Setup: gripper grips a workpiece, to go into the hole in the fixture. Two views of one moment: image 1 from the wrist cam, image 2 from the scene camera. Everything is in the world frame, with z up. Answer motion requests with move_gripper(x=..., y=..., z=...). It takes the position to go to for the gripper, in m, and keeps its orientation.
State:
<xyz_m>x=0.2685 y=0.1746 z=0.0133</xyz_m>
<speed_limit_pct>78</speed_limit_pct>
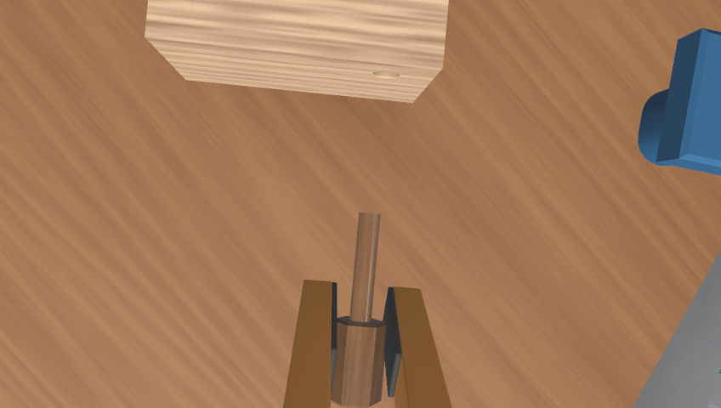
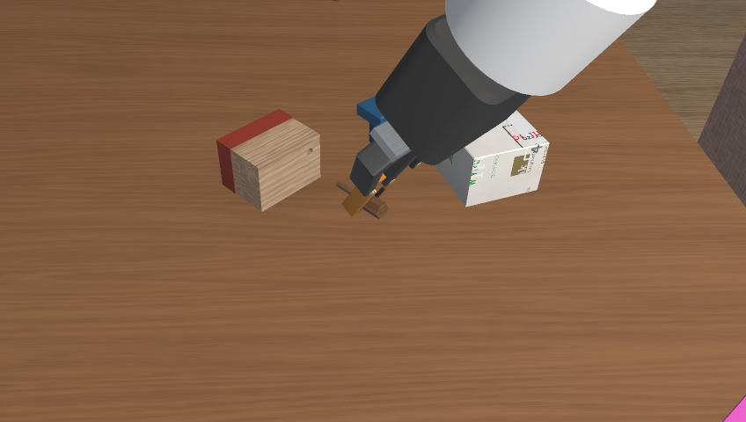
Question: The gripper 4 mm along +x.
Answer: move_gripper(x=0.2725, y=0.1746, z=0.0133)
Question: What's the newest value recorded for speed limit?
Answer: 78%
